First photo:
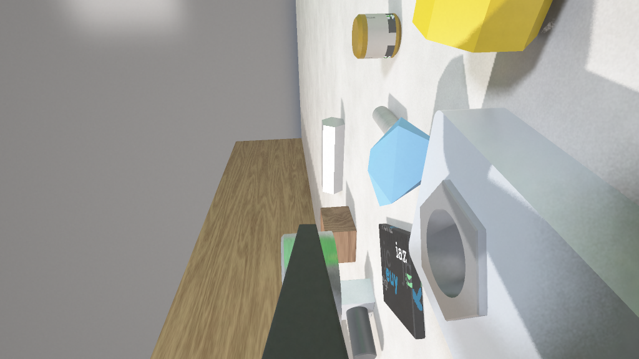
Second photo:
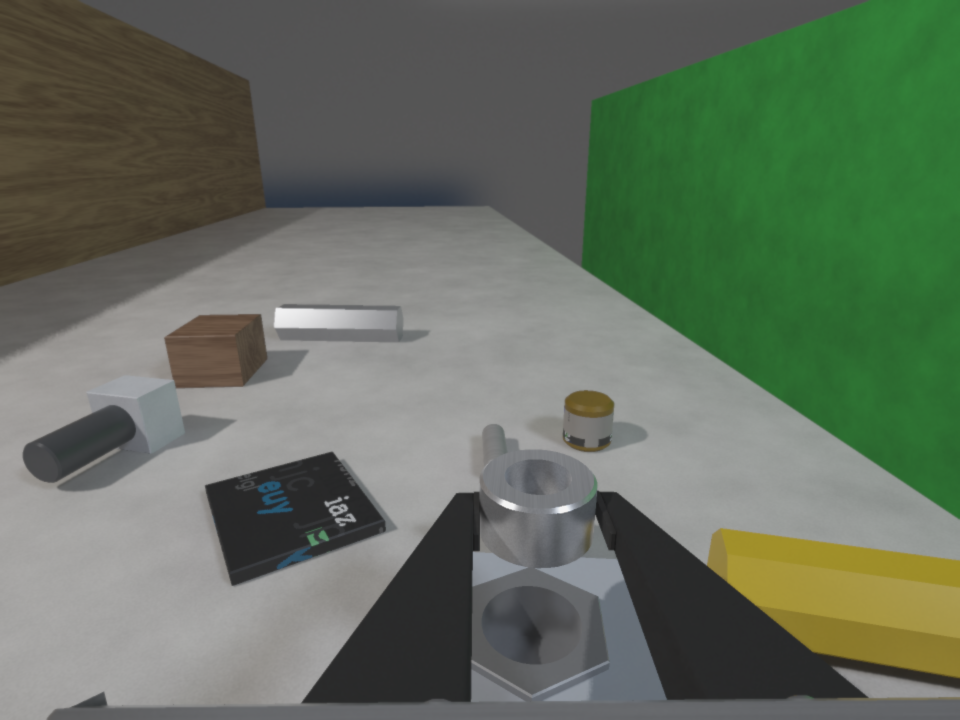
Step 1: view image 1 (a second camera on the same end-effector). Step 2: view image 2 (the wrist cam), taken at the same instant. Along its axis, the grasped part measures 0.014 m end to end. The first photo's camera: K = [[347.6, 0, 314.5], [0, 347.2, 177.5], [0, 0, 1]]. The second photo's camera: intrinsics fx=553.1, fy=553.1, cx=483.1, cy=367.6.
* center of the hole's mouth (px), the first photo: [443, 251]
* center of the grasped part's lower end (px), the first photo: [334, 277]
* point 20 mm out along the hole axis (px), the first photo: [378, 256]
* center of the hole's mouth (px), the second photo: [531, 621]
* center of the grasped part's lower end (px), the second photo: [535, 529]
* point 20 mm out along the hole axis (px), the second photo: [533, 559]
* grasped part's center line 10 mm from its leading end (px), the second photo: [537, 492]
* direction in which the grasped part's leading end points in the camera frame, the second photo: [0.00, 0.94, 0.35]
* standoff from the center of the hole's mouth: 33.8 mm
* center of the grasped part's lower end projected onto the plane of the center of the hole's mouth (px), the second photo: [531, 641]
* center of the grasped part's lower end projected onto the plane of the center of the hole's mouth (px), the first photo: [452, 268]
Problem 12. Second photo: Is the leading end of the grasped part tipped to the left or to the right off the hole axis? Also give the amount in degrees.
0°
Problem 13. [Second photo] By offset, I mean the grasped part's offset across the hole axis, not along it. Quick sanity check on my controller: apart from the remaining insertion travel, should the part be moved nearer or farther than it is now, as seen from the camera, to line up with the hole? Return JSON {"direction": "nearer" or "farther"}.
{"direction": "farther"}
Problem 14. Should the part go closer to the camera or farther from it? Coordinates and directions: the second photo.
Farther
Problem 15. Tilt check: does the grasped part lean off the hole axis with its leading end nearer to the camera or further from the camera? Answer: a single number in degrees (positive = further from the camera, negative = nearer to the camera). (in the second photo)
0
